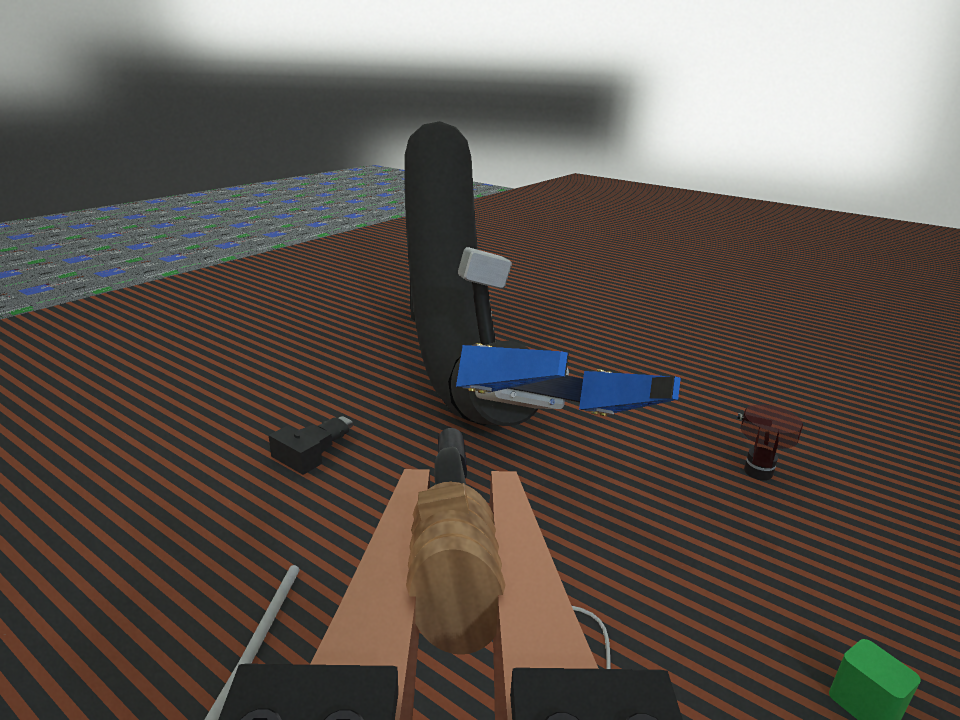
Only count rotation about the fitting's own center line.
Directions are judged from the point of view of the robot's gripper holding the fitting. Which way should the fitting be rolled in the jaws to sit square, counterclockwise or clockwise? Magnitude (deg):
12° clockwise

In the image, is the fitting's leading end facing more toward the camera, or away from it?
away
